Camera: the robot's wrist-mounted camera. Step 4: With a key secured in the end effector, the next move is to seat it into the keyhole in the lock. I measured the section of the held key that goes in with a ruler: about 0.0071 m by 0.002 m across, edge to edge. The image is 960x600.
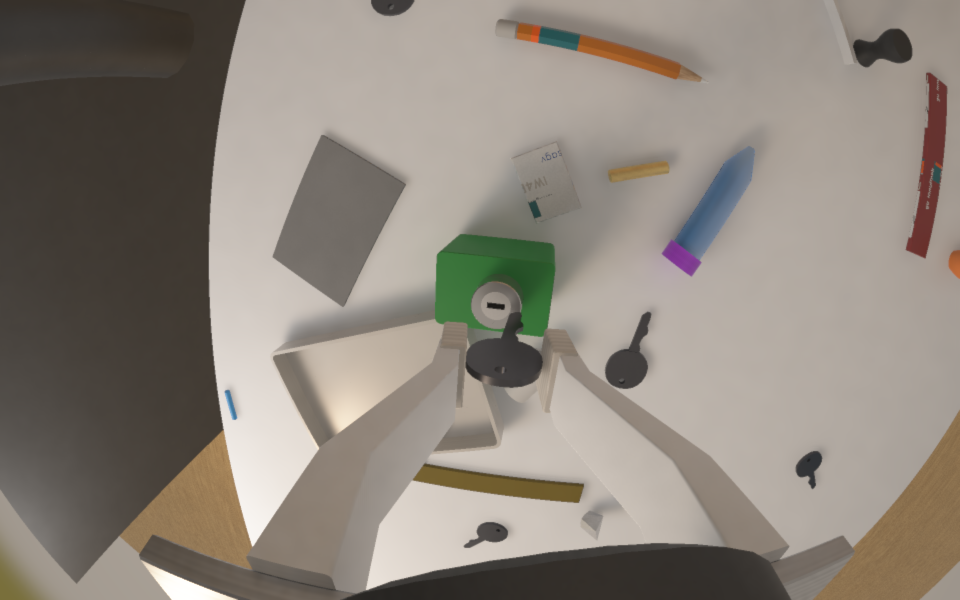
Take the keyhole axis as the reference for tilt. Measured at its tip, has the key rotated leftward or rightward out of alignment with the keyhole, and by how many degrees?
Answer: Rightward, 2°
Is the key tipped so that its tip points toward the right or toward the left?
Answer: Its tip points toward the right.
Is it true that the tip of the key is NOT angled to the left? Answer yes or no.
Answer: yes
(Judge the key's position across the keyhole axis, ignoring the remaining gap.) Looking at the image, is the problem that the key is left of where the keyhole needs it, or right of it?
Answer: It's right of it.
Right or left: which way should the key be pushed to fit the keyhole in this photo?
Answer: It should be pushed to the left.
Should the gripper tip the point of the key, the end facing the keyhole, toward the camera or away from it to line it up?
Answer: Away from it
